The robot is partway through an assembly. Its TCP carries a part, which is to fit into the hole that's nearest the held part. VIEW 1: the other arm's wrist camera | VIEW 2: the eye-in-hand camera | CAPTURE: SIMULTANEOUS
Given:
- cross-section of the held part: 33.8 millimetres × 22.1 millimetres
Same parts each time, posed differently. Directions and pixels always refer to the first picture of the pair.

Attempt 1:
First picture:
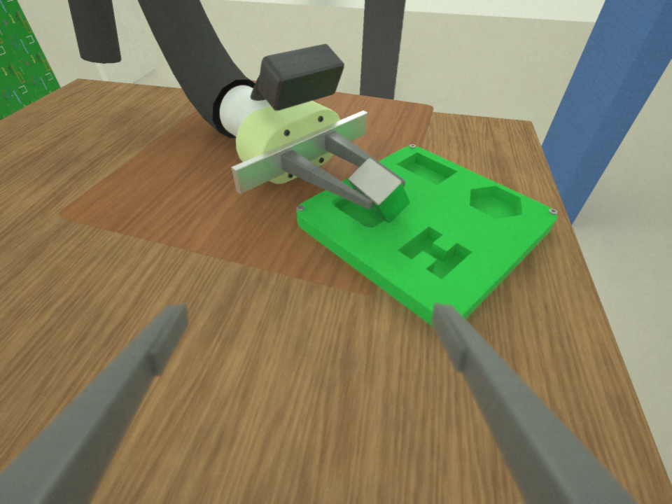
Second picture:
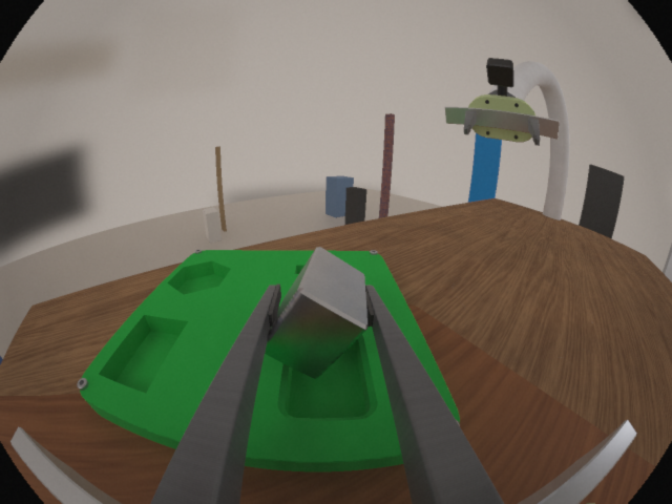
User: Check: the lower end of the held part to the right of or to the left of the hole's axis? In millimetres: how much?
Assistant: 15 mm right
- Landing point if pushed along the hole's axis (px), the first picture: x=383, y=207
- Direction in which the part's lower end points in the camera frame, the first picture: [0.38, 0.38, 0.84]

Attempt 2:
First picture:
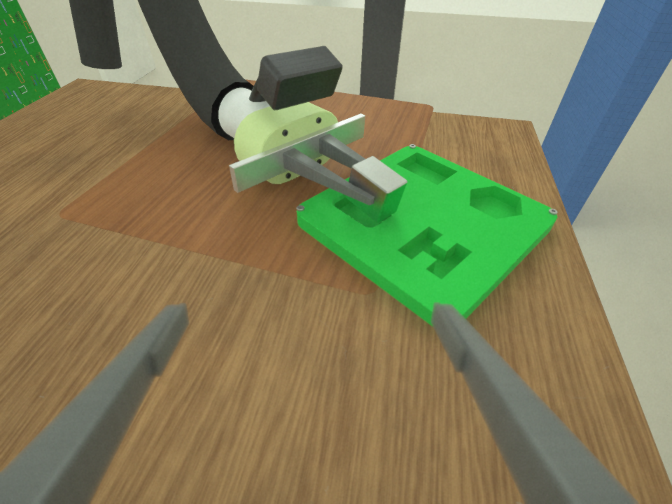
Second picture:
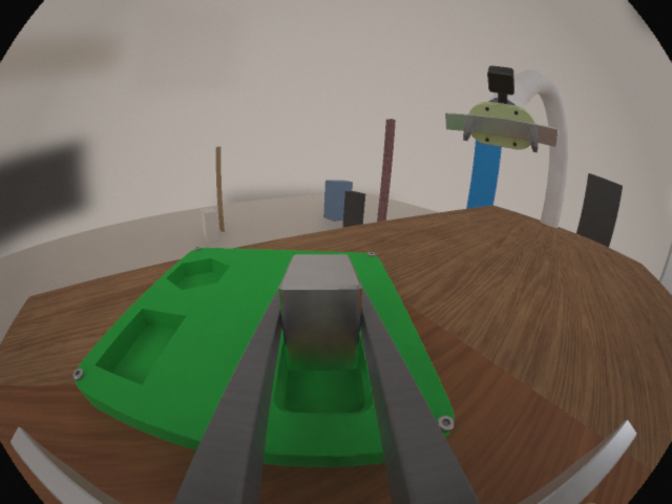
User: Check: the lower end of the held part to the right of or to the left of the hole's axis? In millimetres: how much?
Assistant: 5 mm right
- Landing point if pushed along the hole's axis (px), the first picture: x=370, y=210
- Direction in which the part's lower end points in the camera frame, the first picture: [-0.15, 0.64, 0.75]

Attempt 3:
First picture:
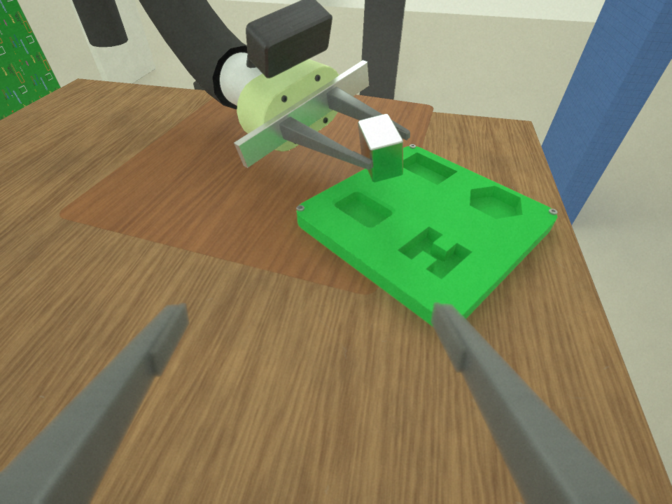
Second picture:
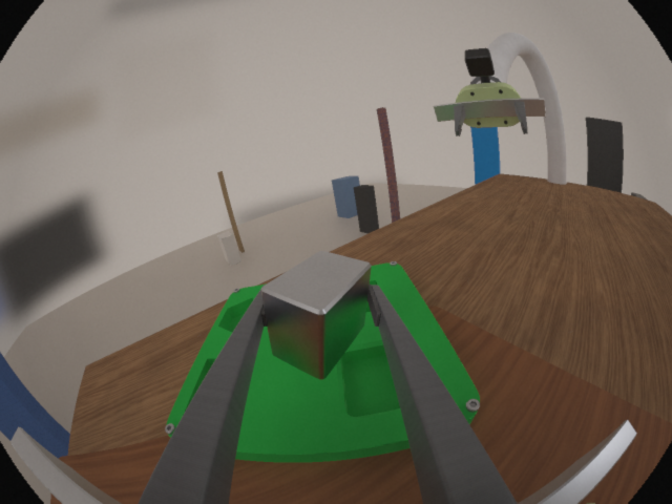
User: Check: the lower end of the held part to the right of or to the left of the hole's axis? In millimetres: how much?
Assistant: 10 mm right
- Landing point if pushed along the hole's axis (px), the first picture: x=377, y=196
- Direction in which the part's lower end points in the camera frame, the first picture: [0.14, 0.61, 0.78]

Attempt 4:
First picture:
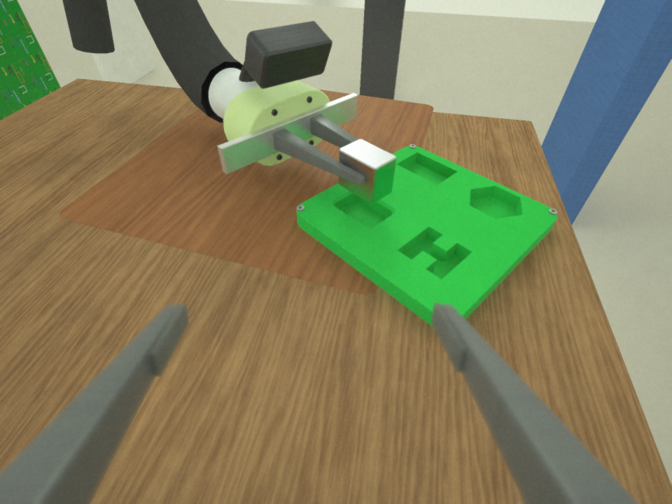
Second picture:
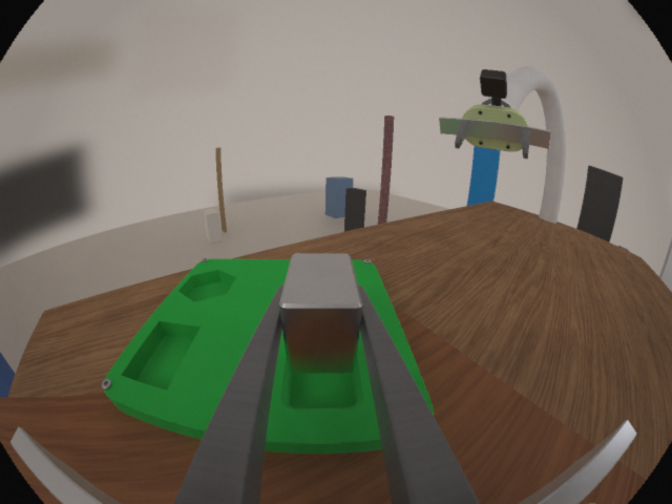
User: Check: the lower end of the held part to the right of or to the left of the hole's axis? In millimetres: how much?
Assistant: 0 mm
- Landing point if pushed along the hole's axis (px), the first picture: x=363, y=206
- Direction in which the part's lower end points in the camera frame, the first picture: [-0.01, 0.71, 0.70]
